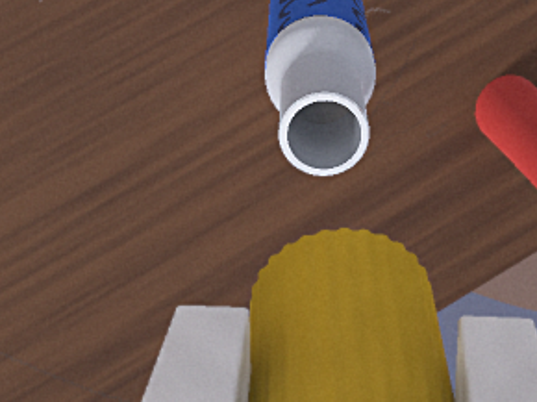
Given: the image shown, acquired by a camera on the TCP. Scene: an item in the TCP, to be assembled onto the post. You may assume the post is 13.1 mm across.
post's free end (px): (324, 135)
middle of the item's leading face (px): (341, 301)
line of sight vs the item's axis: 46°

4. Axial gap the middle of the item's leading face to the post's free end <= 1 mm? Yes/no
no
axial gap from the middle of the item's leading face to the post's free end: 0.0404 m
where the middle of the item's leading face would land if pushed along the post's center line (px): (327, 105)
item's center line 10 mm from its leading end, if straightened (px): (347, 381)

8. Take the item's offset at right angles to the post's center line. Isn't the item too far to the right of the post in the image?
Yes

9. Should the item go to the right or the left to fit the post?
It should go to the left.

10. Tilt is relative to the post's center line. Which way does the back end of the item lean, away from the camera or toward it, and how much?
Away from the camera, 8 degrees.

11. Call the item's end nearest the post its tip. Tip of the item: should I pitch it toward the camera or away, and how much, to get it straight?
Away, 8°

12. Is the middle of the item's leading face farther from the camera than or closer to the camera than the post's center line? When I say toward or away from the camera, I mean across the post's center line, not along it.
closer
